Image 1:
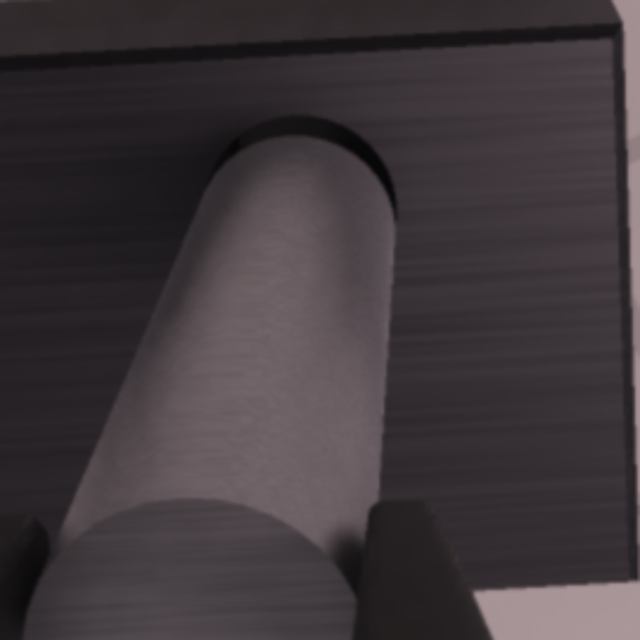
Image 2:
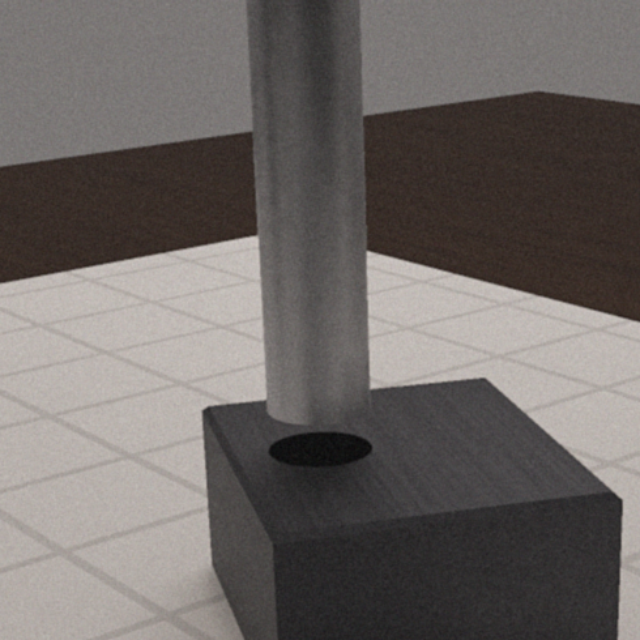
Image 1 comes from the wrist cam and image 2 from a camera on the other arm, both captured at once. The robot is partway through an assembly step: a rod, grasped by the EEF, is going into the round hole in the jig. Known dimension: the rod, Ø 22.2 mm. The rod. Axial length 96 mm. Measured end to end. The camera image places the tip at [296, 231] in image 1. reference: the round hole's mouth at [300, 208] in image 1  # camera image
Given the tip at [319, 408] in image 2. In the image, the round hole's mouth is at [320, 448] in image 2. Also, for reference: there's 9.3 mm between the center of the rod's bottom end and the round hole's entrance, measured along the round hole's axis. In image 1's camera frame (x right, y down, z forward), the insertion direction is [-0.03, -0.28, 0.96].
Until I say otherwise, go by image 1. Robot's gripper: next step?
It's lined up and straight, so guide it straight in.
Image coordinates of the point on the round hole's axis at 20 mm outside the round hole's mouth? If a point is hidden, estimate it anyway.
[288, 259]
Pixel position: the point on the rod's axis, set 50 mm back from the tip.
[257, 394]
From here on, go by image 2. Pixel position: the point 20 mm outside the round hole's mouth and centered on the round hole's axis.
[317, 360]
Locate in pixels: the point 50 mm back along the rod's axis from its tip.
[309, 173]
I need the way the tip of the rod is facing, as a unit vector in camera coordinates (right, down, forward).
[0.02, 0.93, 0.37]
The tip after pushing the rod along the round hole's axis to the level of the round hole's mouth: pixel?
[320, 448]
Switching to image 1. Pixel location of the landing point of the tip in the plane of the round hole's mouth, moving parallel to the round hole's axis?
[301, 209]
